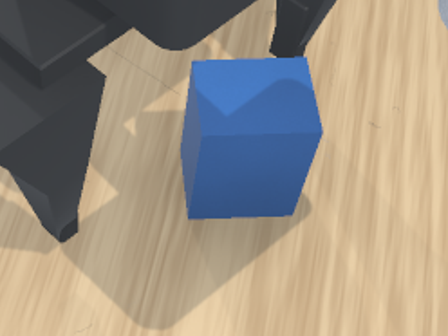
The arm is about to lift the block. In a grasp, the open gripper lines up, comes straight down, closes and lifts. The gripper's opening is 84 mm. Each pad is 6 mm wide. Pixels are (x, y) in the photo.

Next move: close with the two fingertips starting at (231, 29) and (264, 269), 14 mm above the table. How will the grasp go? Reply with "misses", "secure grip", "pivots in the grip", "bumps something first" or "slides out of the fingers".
secure grip
